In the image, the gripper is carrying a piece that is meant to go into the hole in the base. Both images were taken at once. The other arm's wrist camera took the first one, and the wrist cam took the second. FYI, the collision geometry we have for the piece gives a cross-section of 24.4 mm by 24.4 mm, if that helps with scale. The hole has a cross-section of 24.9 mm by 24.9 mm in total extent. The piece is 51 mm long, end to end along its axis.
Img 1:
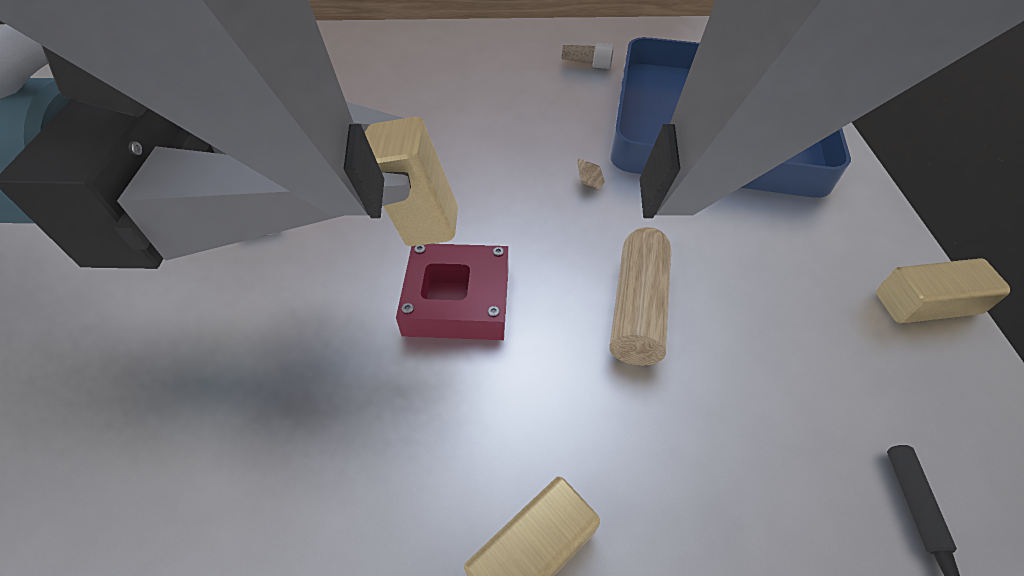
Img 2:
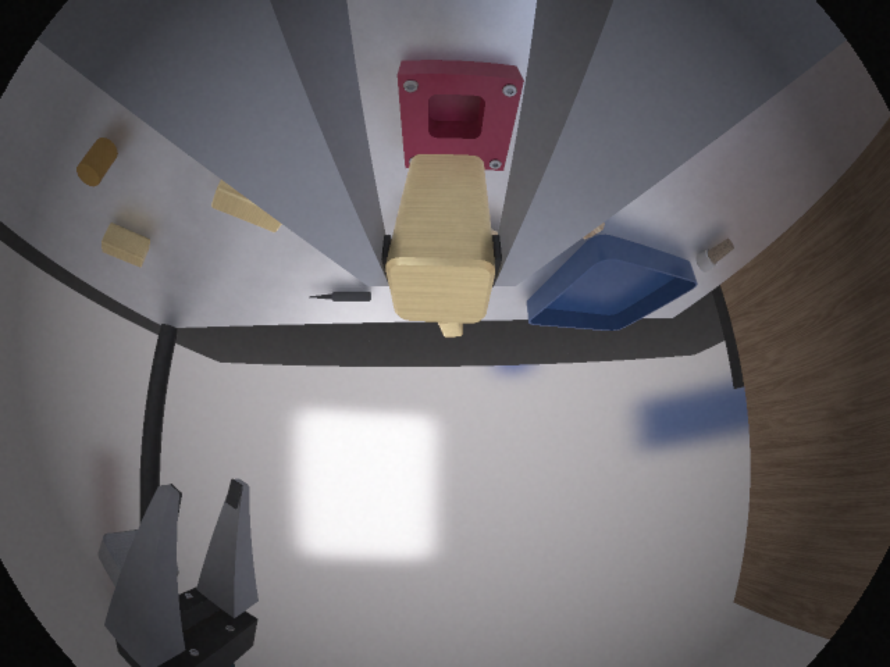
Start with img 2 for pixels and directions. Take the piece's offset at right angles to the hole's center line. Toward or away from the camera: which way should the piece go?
Away from the camera

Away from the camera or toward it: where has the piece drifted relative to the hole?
Toward it

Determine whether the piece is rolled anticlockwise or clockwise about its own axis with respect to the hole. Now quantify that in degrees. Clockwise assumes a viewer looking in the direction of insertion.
1° anticlockwise

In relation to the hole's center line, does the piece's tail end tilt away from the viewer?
no

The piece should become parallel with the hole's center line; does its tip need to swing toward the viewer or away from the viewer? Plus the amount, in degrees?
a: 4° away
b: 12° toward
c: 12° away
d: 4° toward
b

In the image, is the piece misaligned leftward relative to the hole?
Yes

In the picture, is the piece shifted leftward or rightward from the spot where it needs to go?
It's shifted leftward.

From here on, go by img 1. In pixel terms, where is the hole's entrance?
(445, 281)

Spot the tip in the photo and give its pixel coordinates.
(432, 225)

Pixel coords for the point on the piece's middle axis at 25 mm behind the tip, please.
(413, 186)

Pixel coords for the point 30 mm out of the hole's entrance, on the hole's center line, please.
(439, 243)

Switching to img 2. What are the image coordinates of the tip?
(446, 183)

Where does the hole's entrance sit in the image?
(455, 117)

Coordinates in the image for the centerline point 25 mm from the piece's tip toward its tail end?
(444, 227)

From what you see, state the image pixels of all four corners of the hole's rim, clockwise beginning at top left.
(427, 94), (486, 96), (480, 139), (428, 137)

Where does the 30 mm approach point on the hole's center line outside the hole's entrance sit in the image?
(458, 155)

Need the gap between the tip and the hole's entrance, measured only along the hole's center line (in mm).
47.5

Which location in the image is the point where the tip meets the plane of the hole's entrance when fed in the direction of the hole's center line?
(445, 115)

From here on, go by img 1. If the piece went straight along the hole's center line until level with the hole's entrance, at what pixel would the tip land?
(442, 287)
